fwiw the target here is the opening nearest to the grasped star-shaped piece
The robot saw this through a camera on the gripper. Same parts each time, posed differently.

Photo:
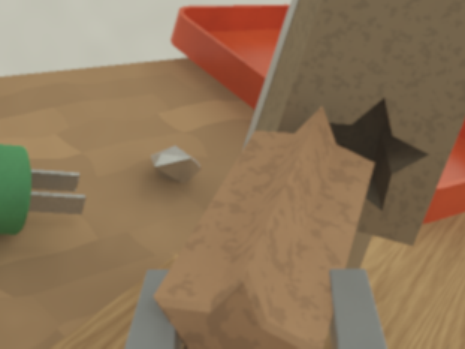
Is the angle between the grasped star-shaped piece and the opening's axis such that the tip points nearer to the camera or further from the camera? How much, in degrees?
further, 5°

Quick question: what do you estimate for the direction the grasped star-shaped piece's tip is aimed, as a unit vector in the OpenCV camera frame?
[0.24, -0.26, 0.93]

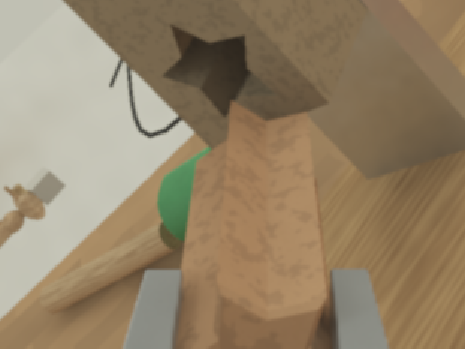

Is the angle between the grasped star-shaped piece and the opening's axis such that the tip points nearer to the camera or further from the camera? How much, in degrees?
further, 28°

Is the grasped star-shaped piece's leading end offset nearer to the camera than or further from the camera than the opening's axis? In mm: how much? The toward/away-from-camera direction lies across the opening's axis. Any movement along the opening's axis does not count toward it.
further, 9.5 mm

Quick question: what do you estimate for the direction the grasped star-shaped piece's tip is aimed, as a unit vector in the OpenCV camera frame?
[0.01, -0.31, 0.95]

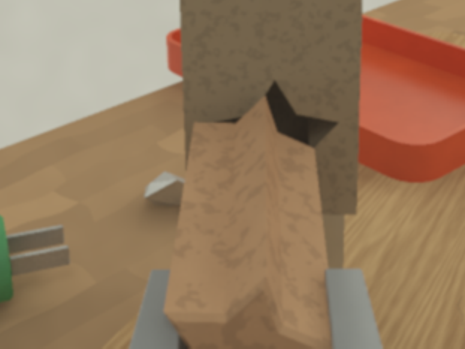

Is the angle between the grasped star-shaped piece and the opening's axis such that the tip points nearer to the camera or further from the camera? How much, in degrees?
0°

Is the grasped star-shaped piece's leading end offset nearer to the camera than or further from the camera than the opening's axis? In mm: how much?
further, 1.8 mm

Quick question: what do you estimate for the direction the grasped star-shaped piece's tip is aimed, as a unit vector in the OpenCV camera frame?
[0.01, -0.31, 0.95]

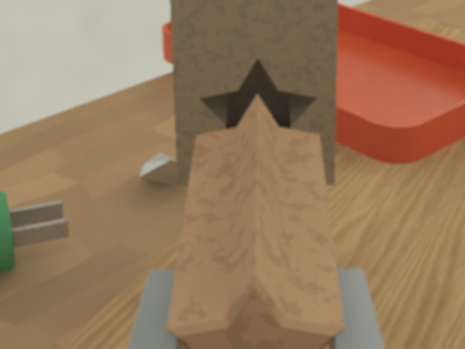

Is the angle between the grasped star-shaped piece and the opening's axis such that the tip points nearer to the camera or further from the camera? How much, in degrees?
0°

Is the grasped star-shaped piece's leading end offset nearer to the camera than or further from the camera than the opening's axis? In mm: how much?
0.0 mm

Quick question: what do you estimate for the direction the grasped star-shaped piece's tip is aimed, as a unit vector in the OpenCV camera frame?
[0.01, -0.31, 0.95]

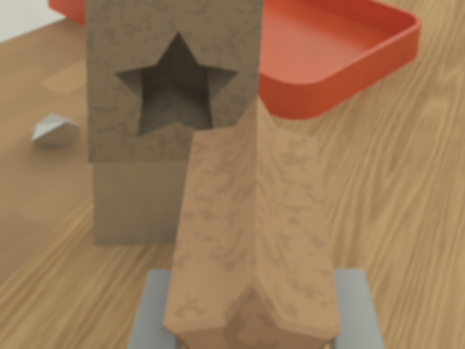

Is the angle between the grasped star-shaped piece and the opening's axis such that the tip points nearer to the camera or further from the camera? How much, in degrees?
further, 6°

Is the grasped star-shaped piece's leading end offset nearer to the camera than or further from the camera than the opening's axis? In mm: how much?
further, 13.5 mm

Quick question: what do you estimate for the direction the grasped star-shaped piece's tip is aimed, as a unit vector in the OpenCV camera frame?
[0.01, -0.31, 0.95]

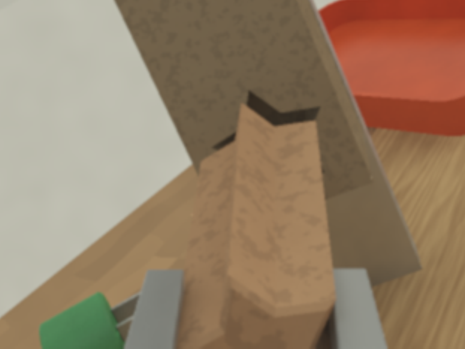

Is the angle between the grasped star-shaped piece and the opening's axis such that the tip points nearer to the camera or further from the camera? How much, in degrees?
0°

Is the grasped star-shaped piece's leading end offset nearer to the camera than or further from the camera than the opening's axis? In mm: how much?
nearer, 5.0 mm

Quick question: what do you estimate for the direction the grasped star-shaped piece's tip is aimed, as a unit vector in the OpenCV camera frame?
[0.02, -0.28, 0.96]
